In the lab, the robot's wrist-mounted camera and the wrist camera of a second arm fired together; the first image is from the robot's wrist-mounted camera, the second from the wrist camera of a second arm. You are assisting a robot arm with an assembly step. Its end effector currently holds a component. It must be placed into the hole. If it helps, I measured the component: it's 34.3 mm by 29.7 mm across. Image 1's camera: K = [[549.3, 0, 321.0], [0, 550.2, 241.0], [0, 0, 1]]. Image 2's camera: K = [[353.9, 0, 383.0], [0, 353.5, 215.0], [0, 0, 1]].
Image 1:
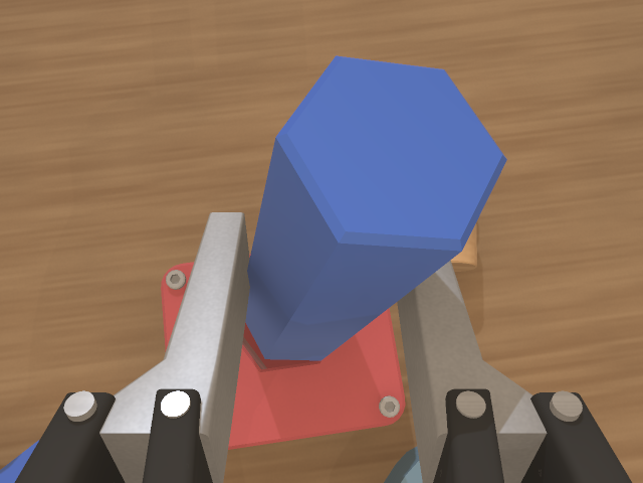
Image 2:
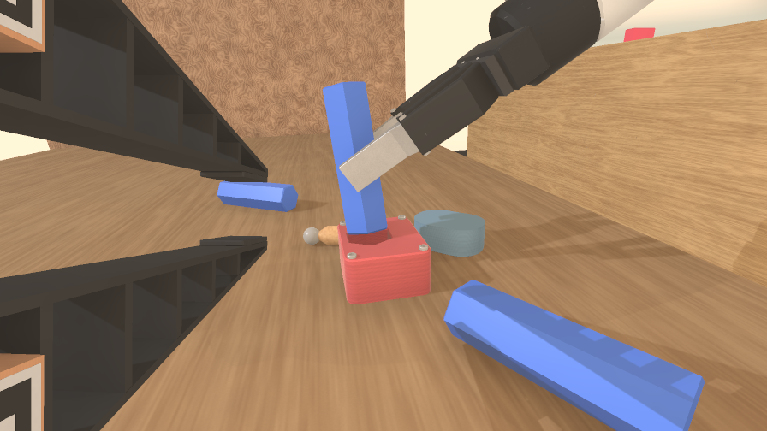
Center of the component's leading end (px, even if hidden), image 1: (293, 312)
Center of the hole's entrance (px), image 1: (283, 315)
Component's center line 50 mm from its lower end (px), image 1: (324, 263)
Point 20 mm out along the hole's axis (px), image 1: (278, 307)
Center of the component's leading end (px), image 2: (368, 229)
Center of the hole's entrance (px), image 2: (369, 235)
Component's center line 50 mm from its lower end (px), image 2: (357, 163)
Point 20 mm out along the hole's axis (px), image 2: (367, 210)
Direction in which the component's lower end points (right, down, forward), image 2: [0.15, 0.98, 0.16]
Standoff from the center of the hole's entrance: 3 mm
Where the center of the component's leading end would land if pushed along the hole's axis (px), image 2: (368, 233)
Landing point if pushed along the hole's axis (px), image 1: (294, 313)
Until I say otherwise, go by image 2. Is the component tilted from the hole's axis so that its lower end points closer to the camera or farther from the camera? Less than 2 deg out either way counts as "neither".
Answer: Closer
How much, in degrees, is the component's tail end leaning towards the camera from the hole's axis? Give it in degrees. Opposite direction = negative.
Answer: -11
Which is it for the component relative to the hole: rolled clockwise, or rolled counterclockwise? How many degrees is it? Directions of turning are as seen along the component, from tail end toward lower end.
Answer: Clockwise, 9 deg
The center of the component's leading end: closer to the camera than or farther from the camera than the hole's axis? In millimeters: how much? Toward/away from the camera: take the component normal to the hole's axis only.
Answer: Farther, 3 mm
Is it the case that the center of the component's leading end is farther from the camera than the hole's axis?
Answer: Yes
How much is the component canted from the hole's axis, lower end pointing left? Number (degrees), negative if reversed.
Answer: -6
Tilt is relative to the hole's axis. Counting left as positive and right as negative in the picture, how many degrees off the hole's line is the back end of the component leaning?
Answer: 6°
